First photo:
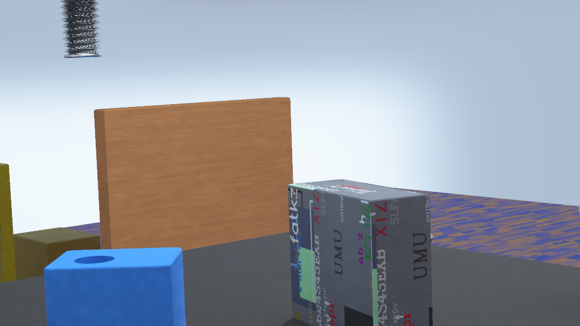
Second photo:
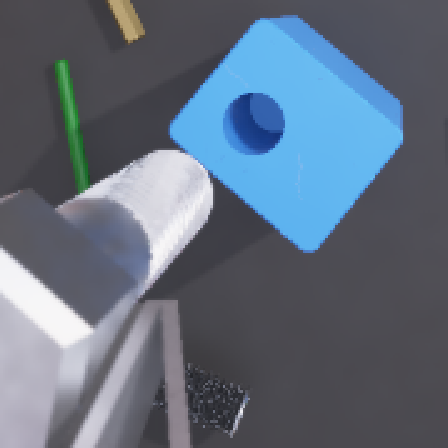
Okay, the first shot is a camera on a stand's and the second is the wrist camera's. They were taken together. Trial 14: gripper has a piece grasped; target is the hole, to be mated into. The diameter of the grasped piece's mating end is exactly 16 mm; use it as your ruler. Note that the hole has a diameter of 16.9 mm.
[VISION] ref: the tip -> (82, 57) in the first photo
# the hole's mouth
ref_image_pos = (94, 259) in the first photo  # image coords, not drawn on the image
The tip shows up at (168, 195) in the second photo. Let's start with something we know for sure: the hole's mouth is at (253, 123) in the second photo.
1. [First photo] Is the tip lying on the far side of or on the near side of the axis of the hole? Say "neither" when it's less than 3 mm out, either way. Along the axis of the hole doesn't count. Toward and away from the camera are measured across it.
neither

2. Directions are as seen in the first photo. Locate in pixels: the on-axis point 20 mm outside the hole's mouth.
(91, 212)

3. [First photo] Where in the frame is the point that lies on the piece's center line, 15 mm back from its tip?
(80, 20)

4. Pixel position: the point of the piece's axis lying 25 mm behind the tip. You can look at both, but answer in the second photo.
(120, 235)

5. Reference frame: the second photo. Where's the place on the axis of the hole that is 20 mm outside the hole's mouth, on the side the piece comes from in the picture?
(239, 135)

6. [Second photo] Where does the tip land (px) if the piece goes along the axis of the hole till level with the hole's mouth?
(253, 124)

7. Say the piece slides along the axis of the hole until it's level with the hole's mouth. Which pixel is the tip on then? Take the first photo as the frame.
(94, 259)
